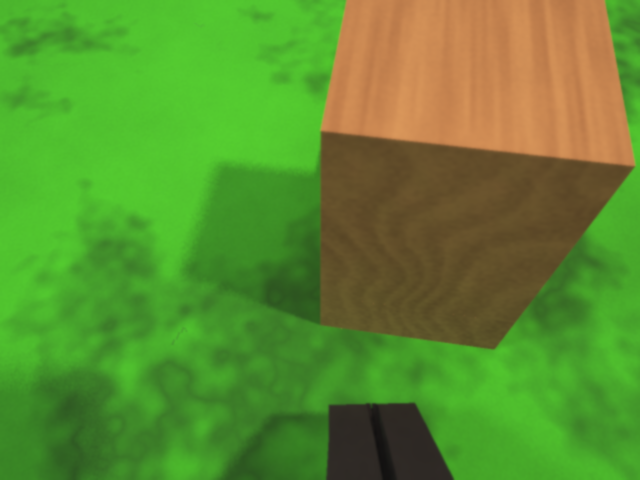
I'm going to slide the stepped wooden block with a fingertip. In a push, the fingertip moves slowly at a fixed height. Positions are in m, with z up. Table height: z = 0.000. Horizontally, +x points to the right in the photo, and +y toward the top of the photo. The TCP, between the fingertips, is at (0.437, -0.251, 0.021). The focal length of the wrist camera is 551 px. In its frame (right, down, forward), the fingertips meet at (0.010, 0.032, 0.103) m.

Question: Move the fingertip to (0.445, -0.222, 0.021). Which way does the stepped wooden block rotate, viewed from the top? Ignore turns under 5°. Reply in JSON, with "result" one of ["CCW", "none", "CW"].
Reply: {"result": "none"}

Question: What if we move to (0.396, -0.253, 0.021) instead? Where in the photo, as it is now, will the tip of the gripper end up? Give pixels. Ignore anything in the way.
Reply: (152, 421)
